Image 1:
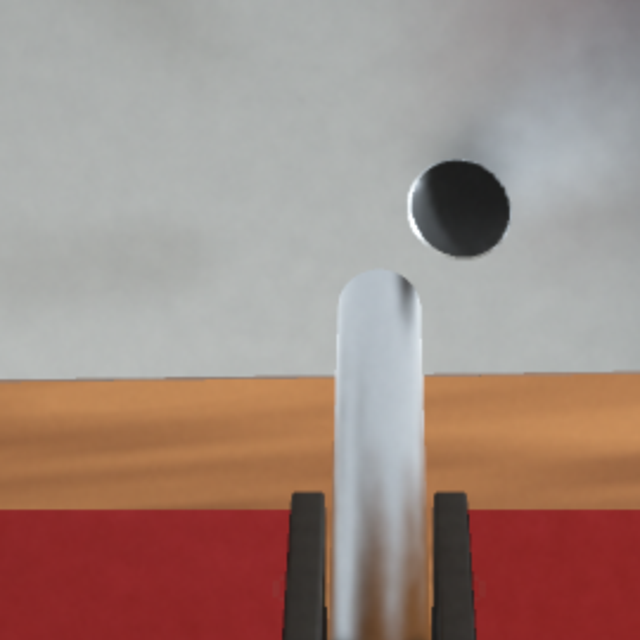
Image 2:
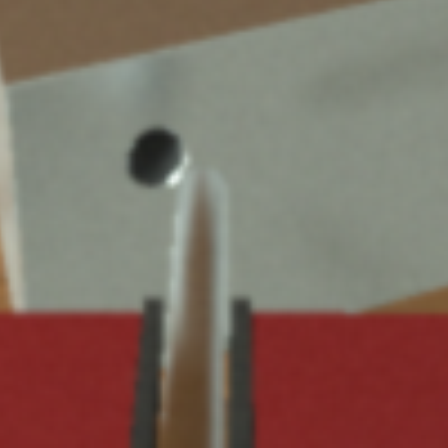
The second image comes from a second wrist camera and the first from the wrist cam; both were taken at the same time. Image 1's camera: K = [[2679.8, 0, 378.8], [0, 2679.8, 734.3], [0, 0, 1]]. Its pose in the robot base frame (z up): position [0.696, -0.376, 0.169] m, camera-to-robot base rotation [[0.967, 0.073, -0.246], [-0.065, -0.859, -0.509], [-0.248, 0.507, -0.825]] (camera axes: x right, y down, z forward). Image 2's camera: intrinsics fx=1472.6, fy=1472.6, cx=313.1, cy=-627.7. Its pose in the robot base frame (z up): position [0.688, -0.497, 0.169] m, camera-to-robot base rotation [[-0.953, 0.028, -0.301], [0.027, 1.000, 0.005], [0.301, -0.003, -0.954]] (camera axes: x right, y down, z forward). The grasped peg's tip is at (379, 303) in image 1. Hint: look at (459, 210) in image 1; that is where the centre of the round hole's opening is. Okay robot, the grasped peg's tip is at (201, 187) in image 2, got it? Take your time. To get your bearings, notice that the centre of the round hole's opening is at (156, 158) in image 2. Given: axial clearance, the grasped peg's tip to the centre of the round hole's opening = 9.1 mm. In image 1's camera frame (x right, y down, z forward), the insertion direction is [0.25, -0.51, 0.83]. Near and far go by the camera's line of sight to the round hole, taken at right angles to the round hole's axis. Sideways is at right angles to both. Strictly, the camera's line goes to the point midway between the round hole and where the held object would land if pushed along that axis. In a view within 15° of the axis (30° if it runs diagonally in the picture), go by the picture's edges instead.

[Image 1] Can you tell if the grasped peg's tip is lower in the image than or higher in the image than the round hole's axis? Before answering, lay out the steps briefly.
Tip at (379, 303), round hole at (459, 210)
Gap along the axis ≈ 9.1 mm
Pushed straight in, it lands at (421, 239)
Its miss has a component of 33.0 px down in the image
Scale that way ≈ 17.81 px/mm
Offset = 33.0 / 17.81 = 1.9 mm
So: lower

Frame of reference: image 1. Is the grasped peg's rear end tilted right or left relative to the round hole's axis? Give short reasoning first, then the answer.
Tip at (379, 303)
30 mm back along its center line: (379, 586)
If it were straight, that would be at (200, 573)
The difference has a component of 173.7 px right
At about 23.35 px/mm, that's 173.7 / 23.35 = 7.4 mm
Its rear end leans asin(7.4 / 30) = 14° that way, so its tip points left
So: right

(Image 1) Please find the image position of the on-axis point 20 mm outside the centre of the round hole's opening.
(364, 357)

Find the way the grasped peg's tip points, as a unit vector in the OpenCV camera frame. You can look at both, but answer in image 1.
[0.00, -0.53, 0.85]

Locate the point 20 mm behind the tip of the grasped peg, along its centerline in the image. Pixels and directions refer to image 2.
(196, 335)

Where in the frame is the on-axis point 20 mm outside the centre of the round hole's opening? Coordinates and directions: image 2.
(207, 286)

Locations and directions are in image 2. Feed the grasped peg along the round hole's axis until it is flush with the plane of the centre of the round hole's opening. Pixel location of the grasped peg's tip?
(179, 135)

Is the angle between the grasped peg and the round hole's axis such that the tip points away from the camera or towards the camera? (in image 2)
away

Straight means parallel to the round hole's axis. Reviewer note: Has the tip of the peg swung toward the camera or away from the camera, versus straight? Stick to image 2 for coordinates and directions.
The tip has swung 6° away from the camera.
